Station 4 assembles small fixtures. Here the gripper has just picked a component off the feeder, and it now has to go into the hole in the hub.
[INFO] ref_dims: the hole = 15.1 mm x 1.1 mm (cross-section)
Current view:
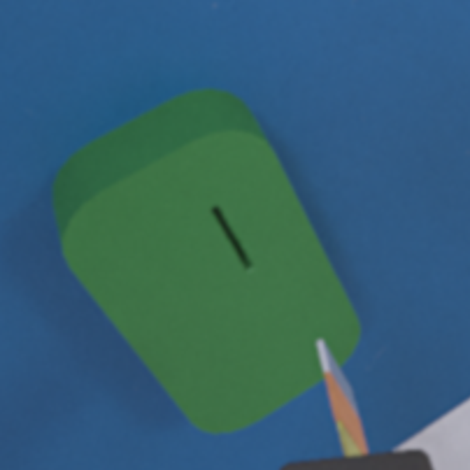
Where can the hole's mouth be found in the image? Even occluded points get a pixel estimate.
x=232, y=240
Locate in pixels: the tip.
x=335, y=366
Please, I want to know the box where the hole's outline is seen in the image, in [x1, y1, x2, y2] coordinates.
[210, 206, 253, 271]
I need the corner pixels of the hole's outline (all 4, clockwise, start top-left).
x=210, y=210, x=217, y=206, x=253, y=268, x=247, y=271
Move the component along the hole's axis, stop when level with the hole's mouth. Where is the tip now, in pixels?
x=265, y=225
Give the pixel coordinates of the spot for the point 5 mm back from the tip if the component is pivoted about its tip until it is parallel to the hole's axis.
x=350, y=398
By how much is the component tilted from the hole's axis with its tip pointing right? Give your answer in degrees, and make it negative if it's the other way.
12
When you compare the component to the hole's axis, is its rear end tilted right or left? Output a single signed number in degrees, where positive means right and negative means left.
-12
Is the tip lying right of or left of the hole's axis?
Right
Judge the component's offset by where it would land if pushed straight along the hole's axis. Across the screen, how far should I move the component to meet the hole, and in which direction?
5.2 mm to the left
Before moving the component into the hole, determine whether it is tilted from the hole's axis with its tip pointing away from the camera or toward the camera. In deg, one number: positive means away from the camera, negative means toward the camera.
-7
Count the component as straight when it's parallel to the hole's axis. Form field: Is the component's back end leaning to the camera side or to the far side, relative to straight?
The back end leans 7° to the far side.
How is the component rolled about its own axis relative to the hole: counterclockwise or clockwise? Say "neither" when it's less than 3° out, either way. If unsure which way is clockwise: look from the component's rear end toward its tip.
neither
